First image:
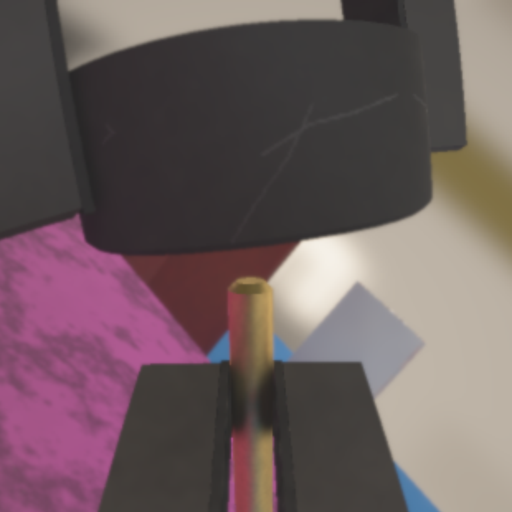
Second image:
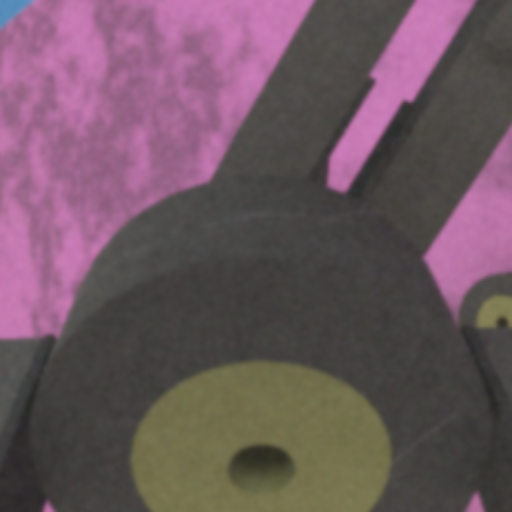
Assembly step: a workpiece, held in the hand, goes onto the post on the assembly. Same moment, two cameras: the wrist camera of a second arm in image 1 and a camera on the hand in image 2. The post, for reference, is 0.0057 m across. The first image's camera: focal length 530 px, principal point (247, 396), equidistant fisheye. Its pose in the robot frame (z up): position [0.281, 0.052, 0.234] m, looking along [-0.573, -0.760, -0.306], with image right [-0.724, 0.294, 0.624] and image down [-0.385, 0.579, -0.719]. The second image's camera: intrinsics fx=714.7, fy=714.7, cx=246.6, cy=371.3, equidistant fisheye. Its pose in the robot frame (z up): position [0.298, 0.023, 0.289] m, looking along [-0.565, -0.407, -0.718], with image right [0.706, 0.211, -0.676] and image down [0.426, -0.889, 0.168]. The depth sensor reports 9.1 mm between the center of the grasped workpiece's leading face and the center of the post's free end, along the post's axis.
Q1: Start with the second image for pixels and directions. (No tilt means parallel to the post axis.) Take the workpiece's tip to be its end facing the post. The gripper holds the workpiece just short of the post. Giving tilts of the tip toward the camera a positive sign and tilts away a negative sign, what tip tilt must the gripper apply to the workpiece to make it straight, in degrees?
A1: +2°

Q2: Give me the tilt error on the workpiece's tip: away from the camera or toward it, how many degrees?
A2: Away from the camera, 2°

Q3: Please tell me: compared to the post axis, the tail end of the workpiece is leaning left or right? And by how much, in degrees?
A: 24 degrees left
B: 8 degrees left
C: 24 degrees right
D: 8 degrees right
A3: D

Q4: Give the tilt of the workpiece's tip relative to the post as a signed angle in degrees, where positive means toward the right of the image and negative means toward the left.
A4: -8°

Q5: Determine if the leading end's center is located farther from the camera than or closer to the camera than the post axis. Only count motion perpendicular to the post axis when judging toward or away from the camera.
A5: Closer

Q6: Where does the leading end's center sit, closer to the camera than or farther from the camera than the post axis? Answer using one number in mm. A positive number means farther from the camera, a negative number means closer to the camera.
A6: -2.0

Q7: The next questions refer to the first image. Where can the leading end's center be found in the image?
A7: (257, 210)

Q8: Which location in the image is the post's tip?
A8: (250, 280)

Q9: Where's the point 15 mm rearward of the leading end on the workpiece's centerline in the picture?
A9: (240, 85)

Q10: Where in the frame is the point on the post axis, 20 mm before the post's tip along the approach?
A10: (247, 120)

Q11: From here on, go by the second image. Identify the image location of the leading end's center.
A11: (259, 353)

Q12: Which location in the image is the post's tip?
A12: (268, 326)

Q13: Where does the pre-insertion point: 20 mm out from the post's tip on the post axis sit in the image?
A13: (245, 432)

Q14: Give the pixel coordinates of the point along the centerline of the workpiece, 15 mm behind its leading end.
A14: (261, 444)

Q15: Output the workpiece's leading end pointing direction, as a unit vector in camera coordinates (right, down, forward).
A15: [0.00, -0.57, 0.82]

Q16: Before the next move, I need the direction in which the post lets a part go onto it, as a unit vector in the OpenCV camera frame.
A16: [0.14, -0.57, 0.81]

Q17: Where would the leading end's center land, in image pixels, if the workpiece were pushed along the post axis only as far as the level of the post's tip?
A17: (268, 311)

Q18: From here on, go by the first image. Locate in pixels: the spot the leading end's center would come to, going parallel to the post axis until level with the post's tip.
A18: (258, 283)
